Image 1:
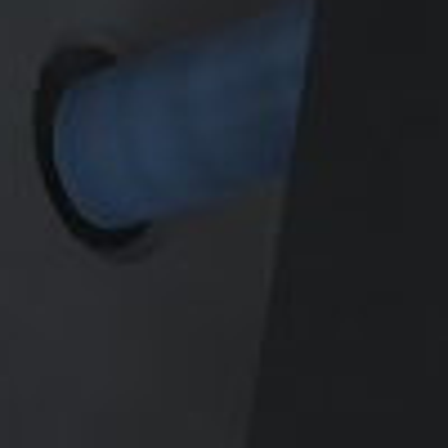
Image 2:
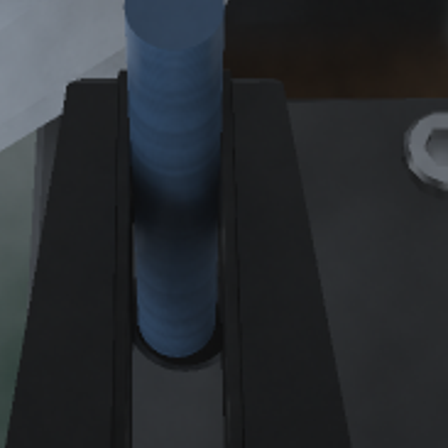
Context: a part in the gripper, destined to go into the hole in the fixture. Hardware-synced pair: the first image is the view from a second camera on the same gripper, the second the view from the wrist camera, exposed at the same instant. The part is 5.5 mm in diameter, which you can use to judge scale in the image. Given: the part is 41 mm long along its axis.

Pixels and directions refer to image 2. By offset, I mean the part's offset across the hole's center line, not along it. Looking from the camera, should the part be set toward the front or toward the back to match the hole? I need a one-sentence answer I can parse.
It should be set toward the back.
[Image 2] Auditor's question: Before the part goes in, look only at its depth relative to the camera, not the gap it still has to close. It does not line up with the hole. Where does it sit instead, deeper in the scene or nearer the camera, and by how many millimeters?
Nearer the camera, 0.6 mm
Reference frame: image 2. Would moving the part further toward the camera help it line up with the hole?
No
